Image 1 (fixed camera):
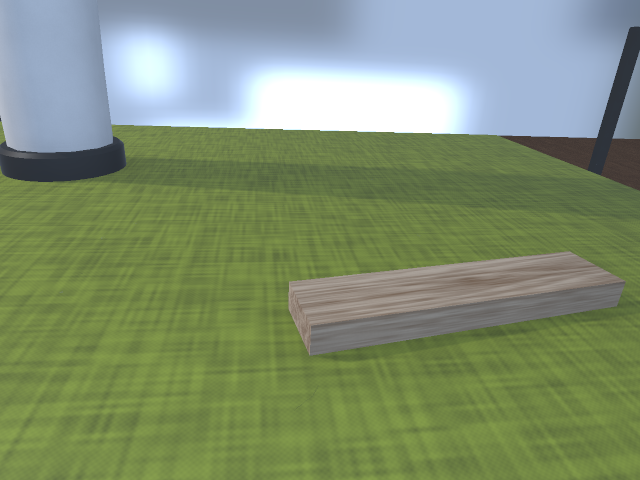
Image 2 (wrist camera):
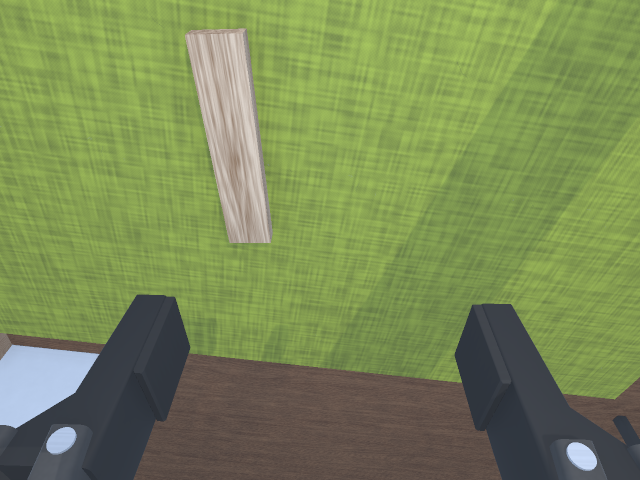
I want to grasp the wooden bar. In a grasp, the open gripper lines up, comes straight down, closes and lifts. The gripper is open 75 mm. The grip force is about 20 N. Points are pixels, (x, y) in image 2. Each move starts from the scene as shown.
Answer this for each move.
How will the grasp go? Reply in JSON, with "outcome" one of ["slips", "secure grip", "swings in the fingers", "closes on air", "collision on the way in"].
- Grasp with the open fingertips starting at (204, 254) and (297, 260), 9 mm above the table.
{"outcome": "closes on air"}
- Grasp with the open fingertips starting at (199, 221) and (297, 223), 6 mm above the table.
{"outcome": "secure grip"}
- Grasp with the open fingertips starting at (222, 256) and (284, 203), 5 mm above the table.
{"outcome": "slips"}
